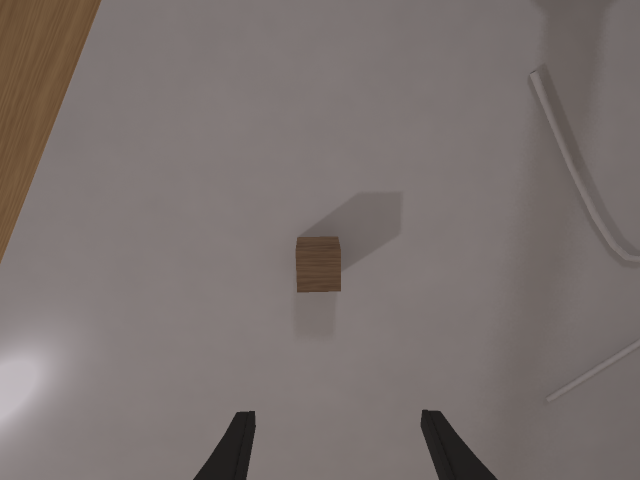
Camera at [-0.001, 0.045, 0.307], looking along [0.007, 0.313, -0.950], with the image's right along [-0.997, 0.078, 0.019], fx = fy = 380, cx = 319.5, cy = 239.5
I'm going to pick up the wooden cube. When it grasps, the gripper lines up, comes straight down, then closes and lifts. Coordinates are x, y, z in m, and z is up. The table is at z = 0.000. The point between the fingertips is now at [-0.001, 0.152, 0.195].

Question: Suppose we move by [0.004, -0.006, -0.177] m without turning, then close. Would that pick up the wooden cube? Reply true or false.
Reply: true

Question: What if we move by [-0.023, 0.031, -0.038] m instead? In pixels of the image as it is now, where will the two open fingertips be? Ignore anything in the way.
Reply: [321, 406] and [445, 405]
